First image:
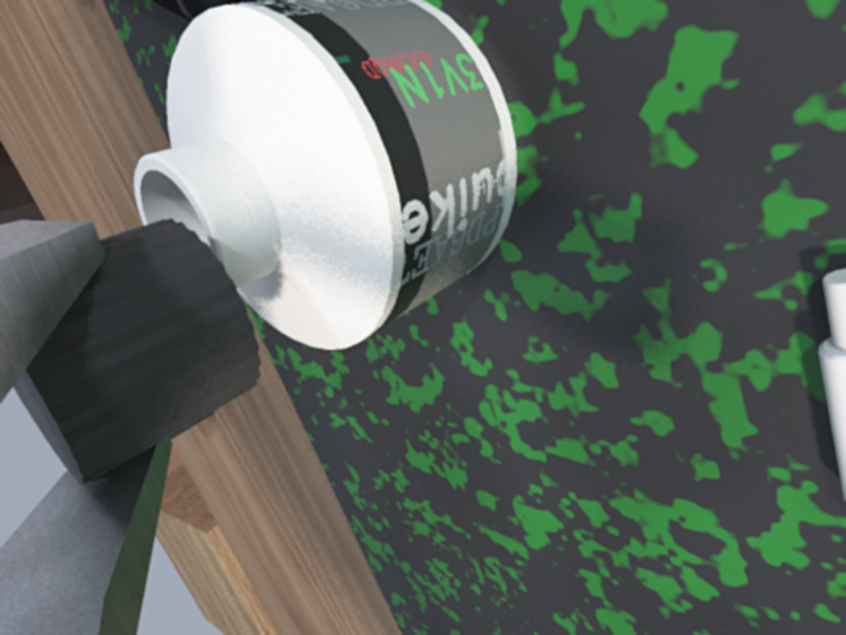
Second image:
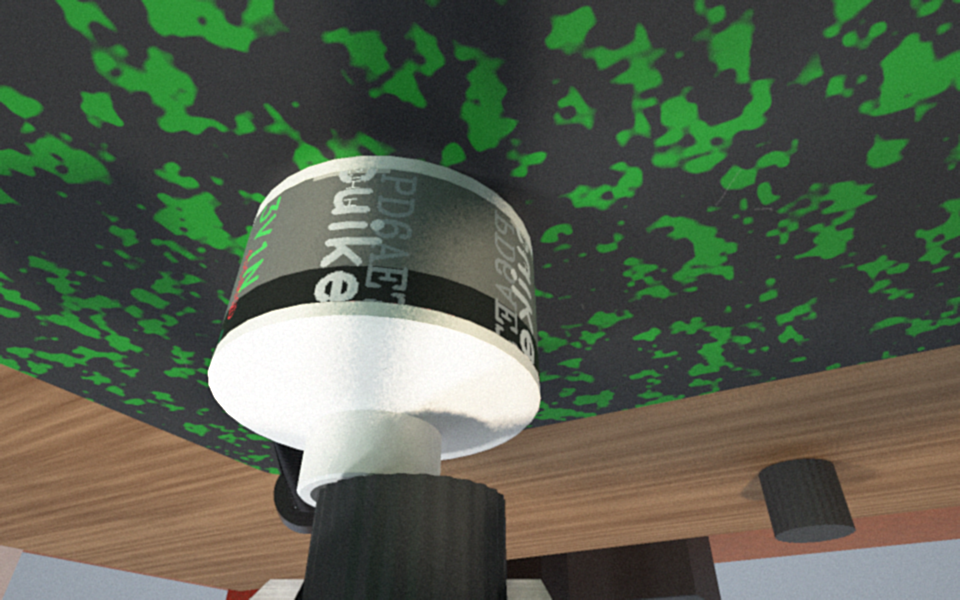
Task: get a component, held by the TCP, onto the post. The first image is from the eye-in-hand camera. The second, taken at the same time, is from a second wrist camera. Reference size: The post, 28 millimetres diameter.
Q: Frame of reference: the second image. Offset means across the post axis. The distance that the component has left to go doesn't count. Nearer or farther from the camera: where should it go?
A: farther
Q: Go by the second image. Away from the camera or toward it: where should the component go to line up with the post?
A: Away from it
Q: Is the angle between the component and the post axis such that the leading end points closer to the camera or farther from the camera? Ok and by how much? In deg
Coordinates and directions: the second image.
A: closer, 2 degrees
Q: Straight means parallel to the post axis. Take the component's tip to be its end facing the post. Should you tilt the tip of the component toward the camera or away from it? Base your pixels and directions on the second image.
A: away
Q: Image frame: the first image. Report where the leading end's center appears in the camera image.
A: (204, 308)
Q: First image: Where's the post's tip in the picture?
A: (175, 231)
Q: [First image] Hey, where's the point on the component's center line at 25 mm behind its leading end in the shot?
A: (54, 375)
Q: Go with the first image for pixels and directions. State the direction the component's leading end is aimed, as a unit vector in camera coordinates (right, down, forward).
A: [0.66, -0.42, 0.62]
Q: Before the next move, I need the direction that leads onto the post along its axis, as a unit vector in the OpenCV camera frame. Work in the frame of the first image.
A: [0.64, -0.43, 0.64]
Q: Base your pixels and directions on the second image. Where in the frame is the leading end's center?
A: (412, 500)
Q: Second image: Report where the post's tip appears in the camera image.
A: (368, 498)
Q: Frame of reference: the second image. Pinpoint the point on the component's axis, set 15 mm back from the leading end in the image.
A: (406, 592)
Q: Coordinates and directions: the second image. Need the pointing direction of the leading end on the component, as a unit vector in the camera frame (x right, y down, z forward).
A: [0.00, -0.84, 0.55]
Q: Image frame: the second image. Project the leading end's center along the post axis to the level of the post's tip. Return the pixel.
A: (414, 480)
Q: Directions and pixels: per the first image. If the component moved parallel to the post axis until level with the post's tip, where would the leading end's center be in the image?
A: (222, 300)
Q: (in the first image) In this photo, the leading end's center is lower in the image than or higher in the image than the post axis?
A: lower
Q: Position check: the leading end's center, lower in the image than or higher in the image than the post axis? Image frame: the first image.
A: lower
